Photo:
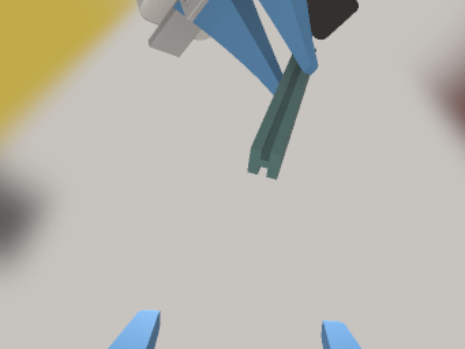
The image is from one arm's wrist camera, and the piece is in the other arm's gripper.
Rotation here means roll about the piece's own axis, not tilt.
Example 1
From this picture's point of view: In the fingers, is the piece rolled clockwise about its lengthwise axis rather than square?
No
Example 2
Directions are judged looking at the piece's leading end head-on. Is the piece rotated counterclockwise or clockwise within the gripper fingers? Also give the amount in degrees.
31° counterclockwise
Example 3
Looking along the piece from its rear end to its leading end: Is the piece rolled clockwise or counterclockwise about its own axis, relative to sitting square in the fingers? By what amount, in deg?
31° clockwise
